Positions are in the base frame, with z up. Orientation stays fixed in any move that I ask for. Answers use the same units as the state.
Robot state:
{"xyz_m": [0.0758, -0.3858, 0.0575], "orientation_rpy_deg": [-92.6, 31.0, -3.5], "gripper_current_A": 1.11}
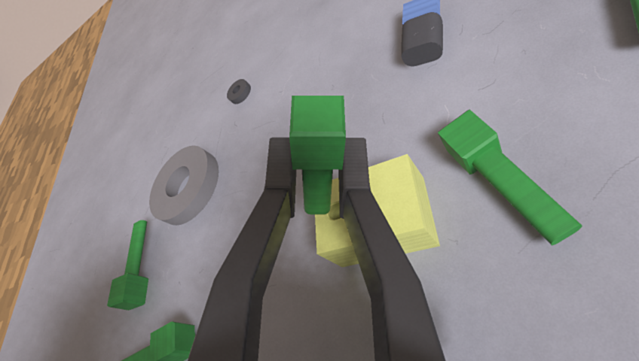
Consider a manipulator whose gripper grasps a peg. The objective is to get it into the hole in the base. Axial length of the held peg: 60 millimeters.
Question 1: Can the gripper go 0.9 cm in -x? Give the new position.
[0.0668, -0.3858, 0.0575]
